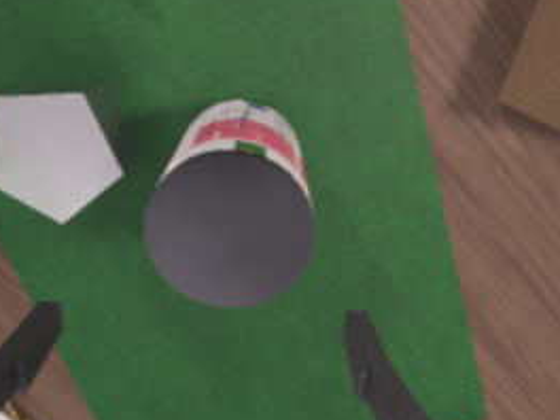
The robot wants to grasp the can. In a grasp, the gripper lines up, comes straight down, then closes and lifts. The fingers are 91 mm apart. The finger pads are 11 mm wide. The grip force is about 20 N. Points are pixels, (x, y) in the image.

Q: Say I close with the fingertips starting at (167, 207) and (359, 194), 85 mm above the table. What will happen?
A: A finger hits the can on the way in.
